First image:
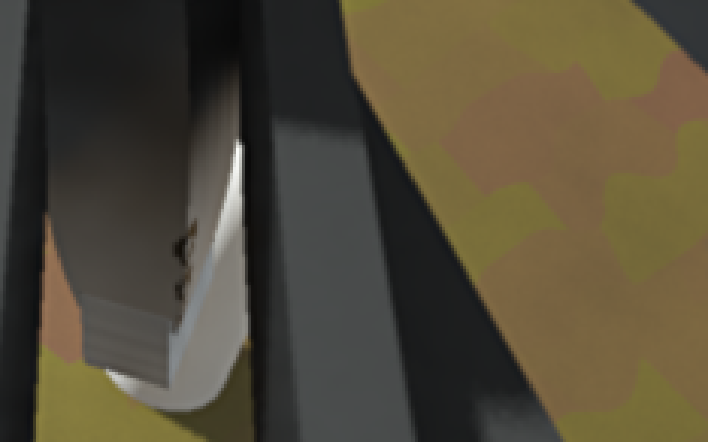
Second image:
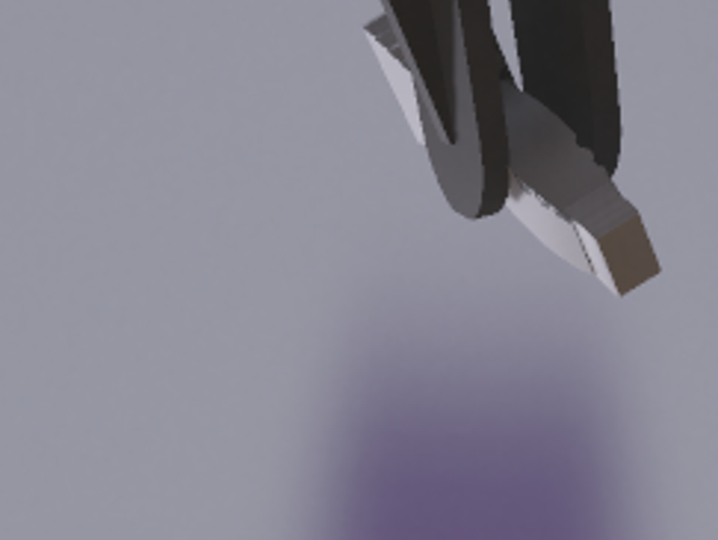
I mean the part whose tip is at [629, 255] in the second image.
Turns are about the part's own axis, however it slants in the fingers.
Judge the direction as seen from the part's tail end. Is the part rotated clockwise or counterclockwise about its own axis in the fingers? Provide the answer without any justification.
Clockwise

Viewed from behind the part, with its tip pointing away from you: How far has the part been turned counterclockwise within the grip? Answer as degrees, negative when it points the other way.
-18.9

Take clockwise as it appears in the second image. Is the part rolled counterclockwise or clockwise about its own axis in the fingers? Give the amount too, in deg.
Counterclockwise, 18.9°
